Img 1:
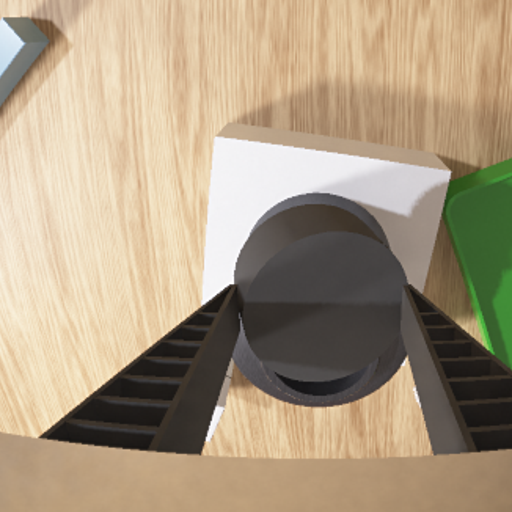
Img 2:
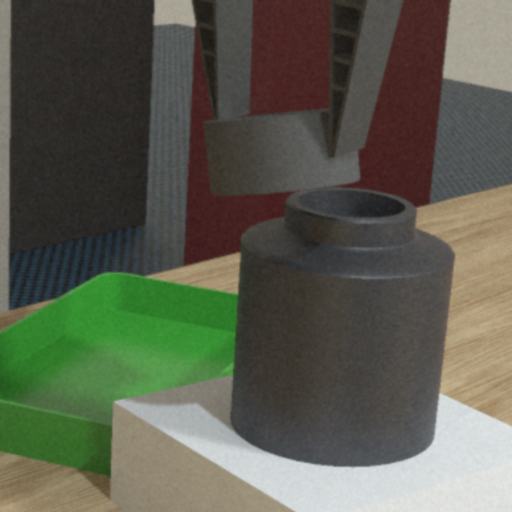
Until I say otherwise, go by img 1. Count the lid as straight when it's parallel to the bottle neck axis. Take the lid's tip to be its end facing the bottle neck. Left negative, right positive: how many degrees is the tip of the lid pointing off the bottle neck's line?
-14°
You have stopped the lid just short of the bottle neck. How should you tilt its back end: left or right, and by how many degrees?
Left, 14°
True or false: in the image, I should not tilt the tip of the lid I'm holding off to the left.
True
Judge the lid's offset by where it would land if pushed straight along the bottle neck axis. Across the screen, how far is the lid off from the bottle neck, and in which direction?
3.4 mm to the left
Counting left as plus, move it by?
-3.4 mm
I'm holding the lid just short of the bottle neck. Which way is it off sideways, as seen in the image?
Left.
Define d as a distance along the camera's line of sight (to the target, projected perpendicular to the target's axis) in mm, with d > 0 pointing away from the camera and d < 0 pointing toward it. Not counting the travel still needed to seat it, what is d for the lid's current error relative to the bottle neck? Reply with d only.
-43.7
